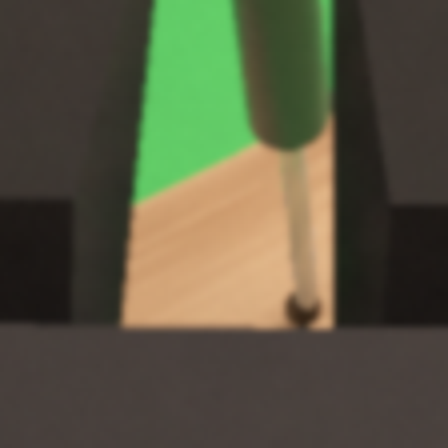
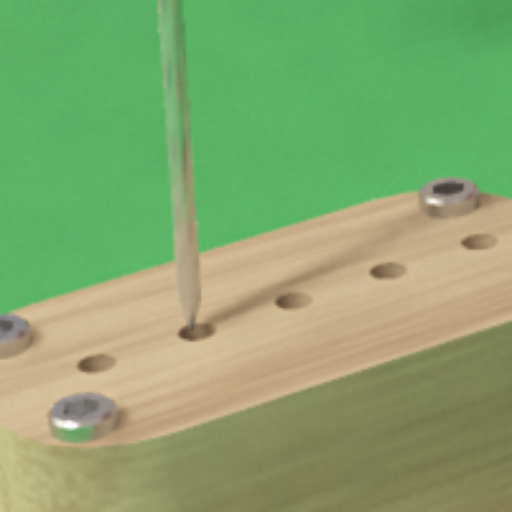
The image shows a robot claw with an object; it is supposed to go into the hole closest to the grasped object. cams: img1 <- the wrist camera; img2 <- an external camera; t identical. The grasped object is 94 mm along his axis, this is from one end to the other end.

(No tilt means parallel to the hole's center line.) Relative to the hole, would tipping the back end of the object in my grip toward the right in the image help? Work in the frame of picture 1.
Yes

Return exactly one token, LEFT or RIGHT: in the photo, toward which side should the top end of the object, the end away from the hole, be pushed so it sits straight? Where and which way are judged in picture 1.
RIGHT

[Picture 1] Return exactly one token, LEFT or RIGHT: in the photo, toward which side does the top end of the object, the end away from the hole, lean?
LEFT
